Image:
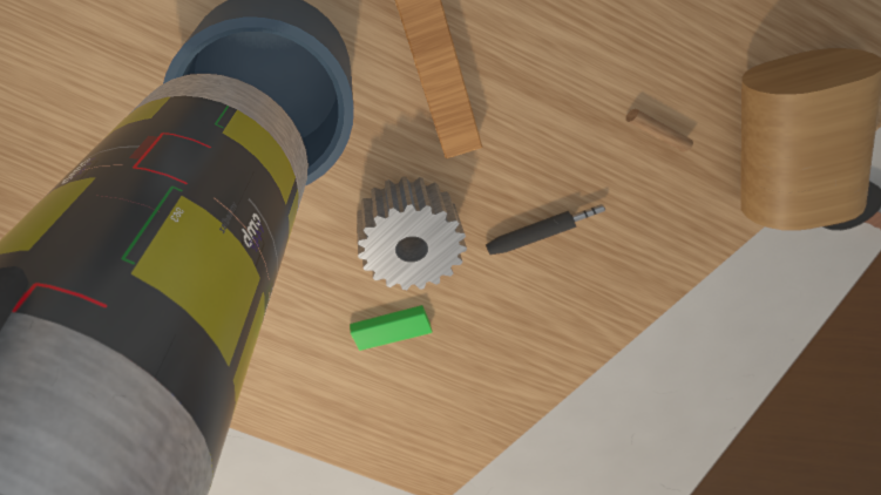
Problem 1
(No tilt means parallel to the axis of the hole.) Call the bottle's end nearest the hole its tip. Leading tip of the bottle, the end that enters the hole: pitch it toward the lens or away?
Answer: Away
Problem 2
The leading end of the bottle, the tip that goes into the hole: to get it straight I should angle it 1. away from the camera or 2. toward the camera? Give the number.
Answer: 1
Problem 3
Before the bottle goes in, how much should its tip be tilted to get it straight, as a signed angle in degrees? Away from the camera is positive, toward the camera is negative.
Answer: +3°
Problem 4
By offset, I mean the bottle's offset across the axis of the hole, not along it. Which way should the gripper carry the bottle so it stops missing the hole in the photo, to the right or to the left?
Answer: It should carry it to the right.
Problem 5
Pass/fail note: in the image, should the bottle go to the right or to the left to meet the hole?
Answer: To the right
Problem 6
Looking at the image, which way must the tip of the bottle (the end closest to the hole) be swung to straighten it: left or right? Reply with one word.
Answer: left
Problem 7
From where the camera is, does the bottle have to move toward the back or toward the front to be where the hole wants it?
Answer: front
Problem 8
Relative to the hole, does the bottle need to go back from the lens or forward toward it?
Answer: Forward toward the lens, 4 mm.
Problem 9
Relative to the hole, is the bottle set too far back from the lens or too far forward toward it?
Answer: Too far back from the lens, 4 mm.
